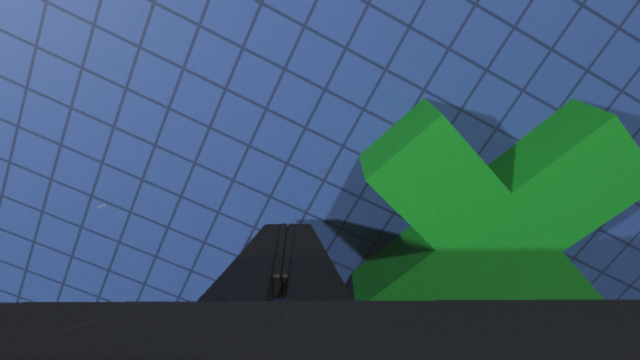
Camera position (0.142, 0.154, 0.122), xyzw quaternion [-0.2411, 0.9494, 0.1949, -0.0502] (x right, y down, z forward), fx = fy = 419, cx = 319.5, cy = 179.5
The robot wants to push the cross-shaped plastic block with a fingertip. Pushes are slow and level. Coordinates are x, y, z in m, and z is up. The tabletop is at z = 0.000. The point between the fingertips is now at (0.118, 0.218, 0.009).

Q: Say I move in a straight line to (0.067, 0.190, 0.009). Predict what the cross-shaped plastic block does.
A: It slides along with almost no turn.

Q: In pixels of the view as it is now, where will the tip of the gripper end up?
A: (476, 233)

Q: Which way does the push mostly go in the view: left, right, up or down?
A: right

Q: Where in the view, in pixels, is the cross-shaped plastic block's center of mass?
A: (486, 233)

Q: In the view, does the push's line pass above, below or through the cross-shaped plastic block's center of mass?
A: Through it

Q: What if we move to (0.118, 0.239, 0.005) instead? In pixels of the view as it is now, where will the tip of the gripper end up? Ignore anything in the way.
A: (262, 276)

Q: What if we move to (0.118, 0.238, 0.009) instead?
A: (259, 281)

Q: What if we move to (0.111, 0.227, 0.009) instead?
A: (296, 263)
